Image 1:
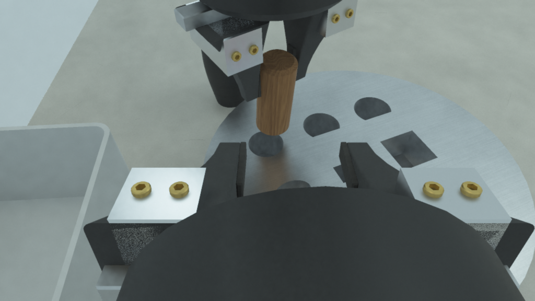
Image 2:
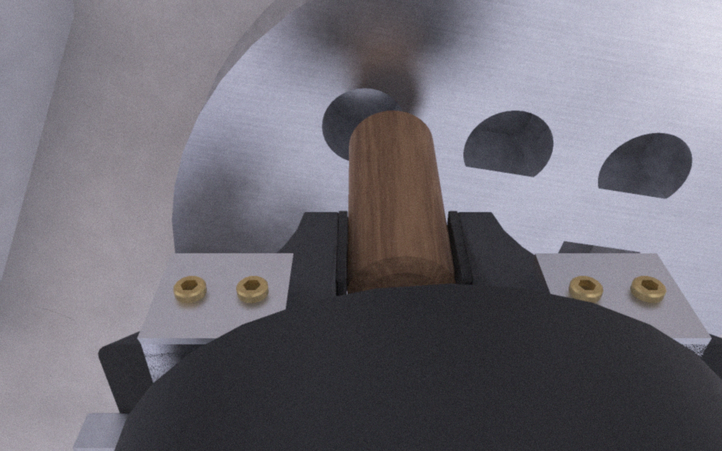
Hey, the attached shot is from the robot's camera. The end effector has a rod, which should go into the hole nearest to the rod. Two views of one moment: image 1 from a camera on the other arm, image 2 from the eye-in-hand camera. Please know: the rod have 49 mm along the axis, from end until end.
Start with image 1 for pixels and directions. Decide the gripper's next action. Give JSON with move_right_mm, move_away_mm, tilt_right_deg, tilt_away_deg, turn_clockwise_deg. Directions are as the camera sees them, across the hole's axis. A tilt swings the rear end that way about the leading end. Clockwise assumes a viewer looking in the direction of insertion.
{"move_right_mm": -4.0, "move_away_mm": -5.2, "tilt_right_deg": -3, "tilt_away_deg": 4, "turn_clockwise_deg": 0}
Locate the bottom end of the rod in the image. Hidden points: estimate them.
(272, 124)
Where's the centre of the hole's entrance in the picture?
(265, 143)
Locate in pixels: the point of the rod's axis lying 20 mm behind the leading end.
(274, 101)
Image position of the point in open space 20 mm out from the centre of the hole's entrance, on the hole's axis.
(265, 120)
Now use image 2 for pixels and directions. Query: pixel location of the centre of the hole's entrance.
(364, 127)
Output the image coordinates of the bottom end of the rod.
(390, 141)
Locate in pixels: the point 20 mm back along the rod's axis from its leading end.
(394, 196)
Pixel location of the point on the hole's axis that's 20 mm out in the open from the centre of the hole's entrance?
(364, 170)
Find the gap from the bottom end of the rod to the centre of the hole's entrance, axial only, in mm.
10.9
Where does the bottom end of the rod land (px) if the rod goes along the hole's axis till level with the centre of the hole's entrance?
(388, 119)
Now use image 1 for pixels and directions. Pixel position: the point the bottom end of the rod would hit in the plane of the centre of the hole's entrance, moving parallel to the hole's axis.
(272, 137)
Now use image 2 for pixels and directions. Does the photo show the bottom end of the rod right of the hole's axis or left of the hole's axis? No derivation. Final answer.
right
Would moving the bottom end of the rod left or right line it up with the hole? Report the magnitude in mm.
6.4 mm left
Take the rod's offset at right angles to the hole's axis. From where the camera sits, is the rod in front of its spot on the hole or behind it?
in front
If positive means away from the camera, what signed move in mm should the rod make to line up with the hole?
+1.8 mm
